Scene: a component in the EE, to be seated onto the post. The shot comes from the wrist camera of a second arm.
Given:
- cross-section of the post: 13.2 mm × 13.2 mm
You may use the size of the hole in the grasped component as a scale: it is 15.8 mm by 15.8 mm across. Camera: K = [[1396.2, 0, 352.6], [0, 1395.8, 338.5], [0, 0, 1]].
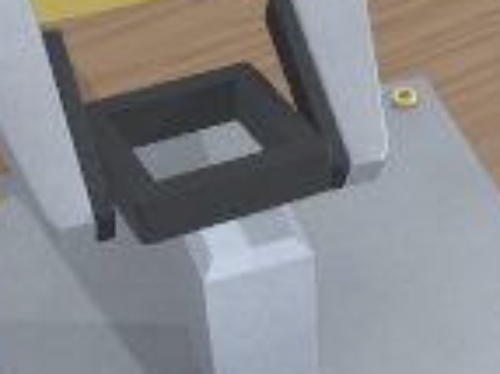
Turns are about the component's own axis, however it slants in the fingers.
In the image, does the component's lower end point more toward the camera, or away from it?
away
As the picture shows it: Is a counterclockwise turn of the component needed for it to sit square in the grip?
no
